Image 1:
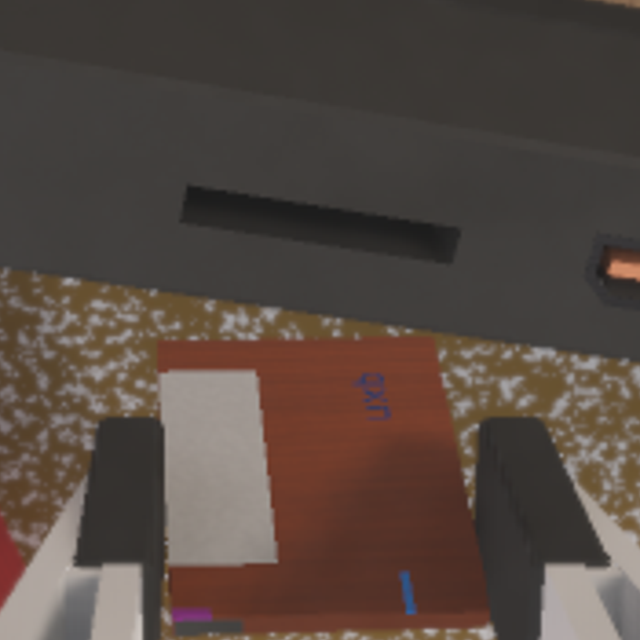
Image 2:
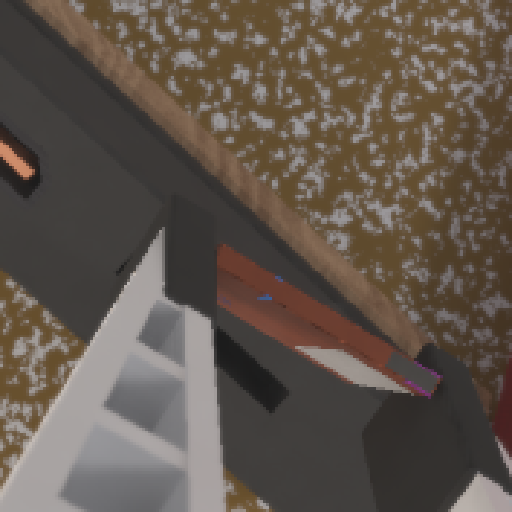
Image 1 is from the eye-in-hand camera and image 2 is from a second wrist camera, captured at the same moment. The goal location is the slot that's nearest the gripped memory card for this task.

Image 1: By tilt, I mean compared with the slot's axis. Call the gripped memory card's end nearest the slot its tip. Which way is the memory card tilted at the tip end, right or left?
Right

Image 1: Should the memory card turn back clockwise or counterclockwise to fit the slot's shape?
clockwise

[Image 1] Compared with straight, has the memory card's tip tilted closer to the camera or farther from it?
Closer to the camera.

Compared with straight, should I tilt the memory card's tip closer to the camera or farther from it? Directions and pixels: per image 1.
Farther from the camera.

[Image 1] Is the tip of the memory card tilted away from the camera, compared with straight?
No

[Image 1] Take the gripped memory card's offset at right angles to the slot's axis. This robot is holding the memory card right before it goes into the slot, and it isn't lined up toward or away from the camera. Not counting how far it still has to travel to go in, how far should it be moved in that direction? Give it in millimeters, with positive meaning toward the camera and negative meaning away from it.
+5 mm

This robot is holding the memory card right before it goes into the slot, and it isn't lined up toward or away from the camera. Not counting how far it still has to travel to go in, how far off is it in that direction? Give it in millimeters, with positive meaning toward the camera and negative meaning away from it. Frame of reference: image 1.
-5 mm

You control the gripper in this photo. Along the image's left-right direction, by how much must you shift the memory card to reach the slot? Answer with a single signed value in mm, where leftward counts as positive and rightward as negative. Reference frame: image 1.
-6 mm
